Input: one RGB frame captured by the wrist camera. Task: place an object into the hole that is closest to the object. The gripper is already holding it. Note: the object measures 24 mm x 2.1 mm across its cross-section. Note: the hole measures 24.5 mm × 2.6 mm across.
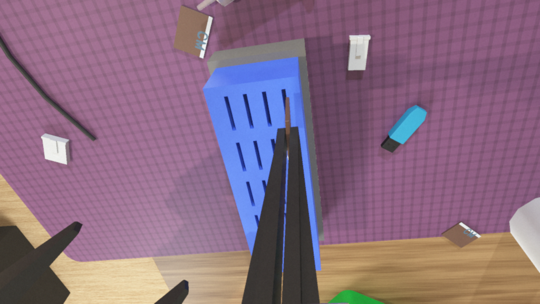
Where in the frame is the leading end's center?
(288, 115)
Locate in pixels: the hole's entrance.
(285, 107)
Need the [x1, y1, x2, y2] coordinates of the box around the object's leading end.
[285, 96, 291, 132]
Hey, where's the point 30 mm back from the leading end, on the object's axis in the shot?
(288, 139)
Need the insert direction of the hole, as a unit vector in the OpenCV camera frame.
[0.07, -0.55, 0.83]
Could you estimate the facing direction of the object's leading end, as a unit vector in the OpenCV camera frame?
[0.05, -0.53, 0.85]
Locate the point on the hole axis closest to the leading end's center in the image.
(285, 111)
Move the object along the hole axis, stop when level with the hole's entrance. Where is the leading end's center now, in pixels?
(288, 111)
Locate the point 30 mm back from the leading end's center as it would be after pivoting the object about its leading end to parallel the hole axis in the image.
(287, 140)
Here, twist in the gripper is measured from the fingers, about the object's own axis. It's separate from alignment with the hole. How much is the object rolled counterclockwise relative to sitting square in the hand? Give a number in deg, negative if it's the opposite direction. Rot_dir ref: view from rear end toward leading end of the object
-4
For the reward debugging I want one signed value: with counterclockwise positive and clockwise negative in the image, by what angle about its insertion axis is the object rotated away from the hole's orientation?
-4°
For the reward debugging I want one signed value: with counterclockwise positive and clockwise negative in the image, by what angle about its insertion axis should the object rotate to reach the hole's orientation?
4°
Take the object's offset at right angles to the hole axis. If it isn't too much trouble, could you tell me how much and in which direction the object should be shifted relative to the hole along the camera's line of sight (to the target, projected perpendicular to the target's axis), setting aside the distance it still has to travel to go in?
2.5 mm toward the camera
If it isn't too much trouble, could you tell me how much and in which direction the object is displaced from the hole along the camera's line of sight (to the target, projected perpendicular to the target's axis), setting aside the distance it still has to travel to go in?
2.5 mm away from the camera
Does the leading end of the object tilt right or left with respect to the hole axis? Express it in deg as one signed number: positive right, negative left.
-1
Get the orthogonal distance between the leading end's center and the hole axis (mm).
3.2 mm
